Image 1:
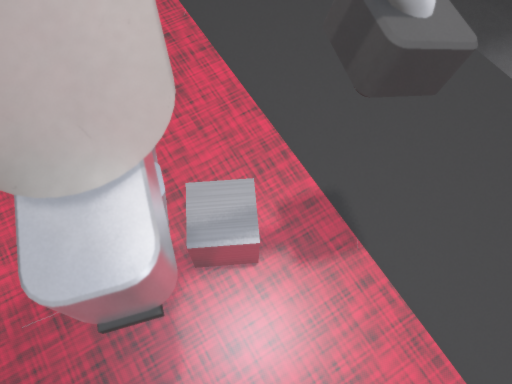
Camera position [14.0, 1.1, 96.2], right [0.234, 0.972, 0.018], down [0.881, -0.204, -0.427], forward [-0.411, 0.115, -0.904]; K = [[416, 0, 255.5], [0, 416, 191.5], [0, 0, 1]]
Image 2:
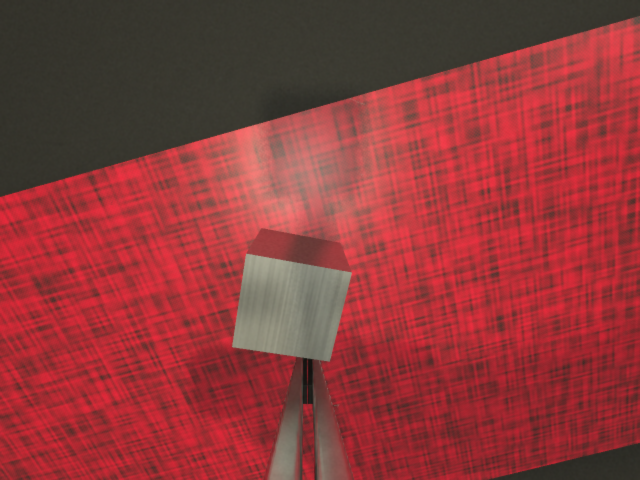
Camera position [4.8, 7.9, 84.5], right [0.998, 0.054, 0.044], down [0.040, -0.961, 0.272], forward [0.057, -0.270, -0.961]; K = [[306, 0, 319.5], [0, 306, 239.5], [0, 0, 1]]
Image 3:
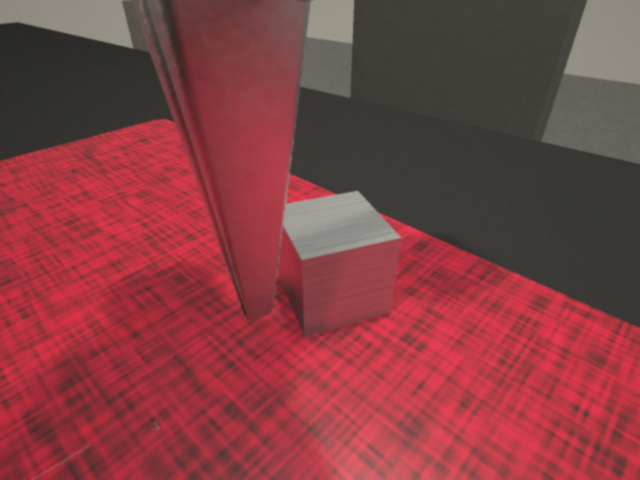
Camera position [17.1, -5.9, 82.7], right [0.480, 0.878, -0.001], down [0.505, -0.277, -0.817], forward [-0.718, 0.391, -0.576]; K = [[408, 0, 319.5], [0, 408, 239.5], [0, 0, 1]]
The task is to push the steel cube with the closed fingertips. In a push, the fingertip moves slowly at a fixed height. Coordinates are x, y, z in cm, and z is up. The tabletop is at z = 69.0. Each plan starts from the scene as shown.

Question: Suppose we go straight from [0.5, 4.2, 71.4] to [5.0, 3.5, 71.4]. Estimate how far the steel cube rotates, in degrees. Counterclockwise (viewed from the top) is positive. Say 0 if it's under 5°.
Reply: -44

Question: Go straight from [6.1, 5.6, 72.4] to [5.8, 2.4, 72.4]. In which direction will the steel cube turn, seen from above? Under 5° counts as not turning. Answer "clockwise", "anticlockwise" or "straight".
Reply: clockwise

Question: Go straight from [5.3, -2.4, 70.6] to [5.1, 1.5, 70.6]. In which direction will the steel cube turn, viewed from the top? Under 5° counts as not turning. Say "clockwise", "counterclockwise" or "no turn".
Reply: counterclockwise

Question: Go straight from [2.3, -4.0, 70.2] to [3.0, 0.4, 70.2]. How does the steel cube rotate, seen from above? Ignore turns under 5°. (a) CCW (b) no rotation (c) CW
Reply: c

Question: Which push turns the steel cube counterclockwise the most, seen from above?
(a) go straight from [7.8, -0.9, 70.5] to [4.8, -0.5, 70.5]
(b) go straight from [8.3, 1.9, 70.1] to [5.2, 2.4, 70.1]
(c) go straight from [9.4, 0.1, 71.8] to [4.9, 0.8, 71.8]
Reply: (b)
